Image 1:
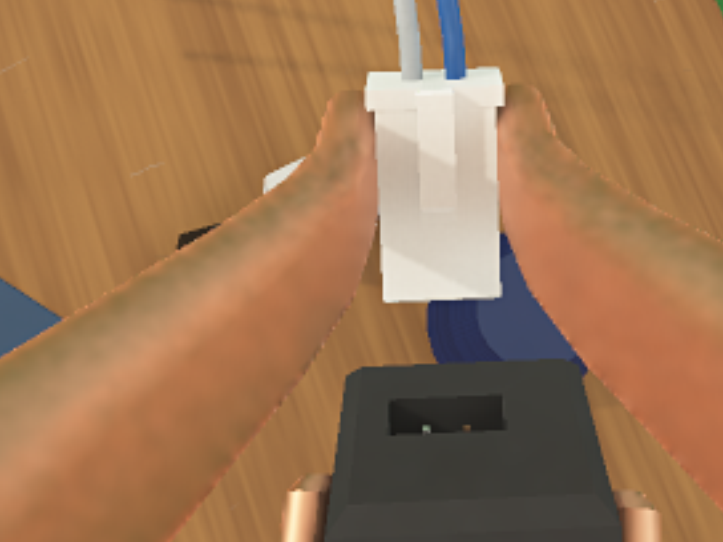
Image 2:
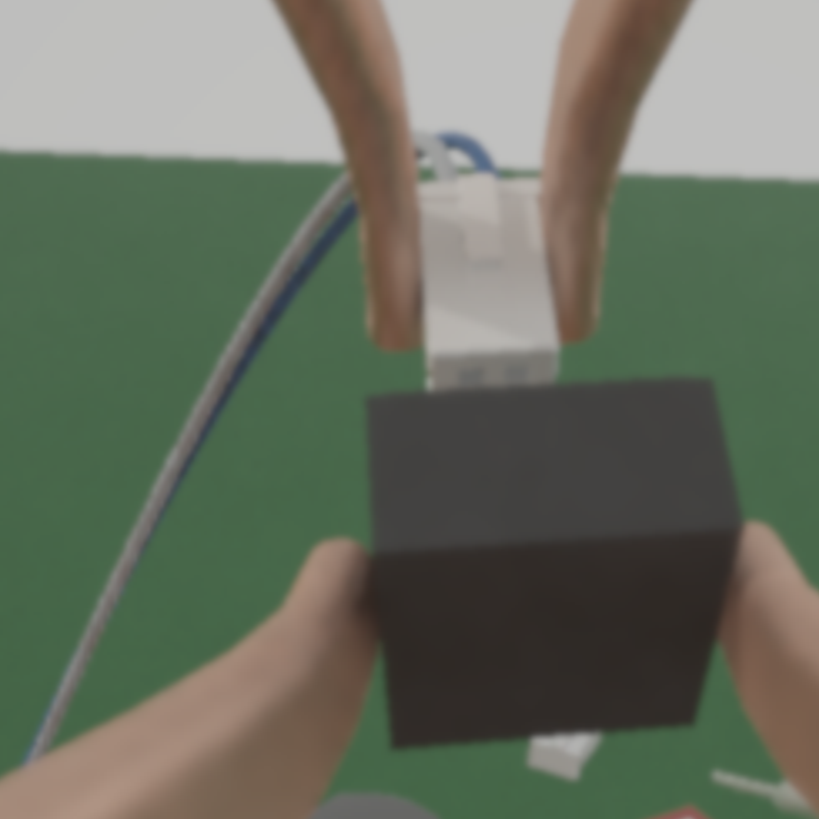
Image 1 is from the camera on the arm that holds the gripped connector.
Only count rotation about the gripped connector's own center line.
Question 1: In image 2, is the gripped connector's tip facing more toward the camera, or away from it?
toward
